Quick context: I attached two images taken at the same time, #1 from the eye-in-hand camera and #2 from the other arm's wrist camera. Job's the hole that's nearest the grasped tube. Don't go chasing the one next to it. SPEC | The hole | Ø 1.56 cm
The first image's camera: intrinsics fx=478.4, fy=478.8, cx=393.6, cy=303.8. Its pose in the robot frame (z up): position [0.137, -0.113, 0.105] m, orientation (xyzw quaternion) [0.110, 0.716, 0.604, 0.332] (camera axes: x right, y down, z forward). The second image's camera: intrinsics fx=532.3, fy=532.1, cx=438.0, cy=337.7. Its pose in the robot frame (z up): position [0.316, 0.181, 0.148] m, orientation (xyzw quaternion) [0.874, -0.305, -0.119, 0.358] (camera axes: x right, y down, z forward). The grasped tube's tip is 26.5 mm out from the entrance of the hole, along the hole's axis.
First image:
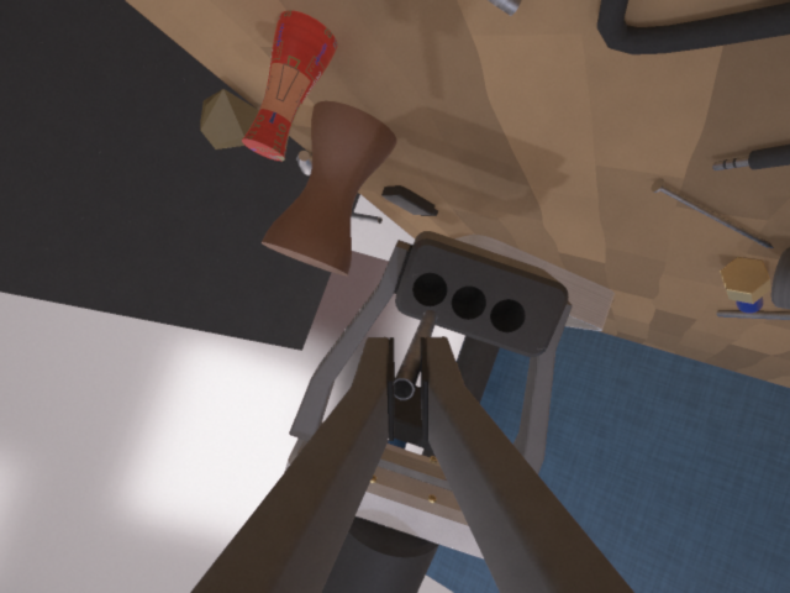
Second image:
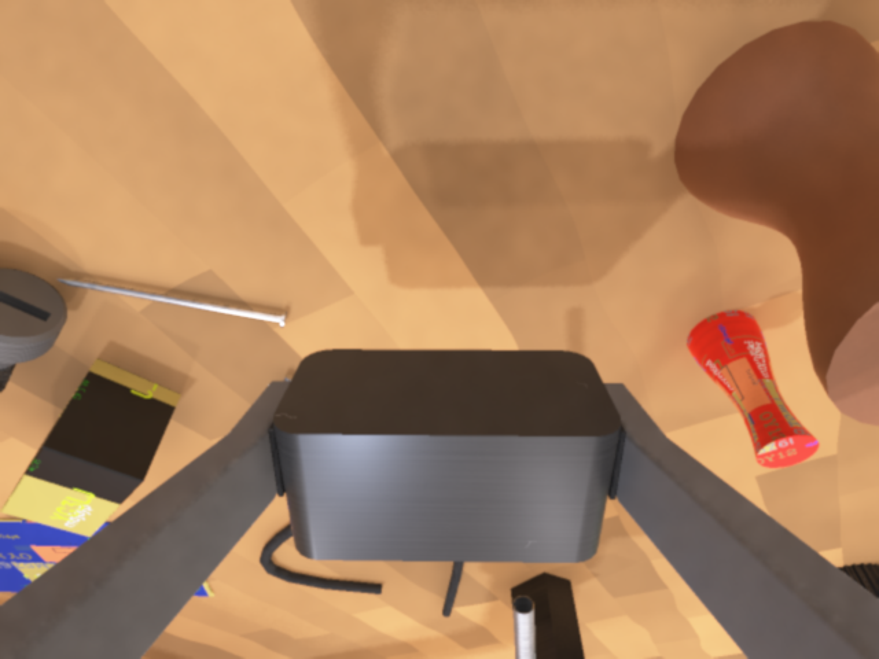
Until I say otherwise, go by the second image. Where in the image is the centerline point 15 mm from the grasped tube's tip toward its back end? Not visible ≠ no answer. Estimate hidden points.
(524, 640)
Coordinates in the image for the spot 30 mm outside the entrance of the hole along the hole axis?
(527, 598)
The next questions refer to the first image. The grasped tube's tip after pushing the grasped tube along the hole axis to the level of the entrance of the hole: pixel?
(430, 300)
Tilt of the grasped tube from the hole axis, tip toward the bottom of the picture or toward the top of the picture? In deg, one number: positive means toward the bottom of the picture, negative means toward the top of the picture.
1
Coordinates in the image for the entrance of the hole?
(429, 289)
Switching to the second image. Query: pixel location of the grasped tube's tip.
(523, 604)
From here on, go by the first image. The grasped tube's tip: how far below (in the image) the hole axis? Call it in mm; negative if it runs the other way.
5
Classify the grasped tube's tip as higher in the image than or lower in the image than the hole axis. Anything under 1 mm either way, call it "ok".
Lower
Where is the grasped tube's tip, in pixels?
(430, 316)
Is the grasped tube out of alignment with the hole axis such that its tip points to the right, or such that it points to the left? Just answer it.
Right
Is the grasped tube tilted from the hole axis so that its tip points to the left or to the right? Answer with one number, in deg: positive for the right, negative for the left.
5
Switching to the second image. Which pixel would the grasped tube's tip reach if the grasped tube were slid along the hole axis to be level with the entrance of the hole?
(530, 533)
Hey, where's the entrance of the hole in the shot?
(535, 519)
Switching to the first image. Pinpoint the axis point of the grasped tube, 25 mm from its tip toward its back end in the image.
(423, 335)
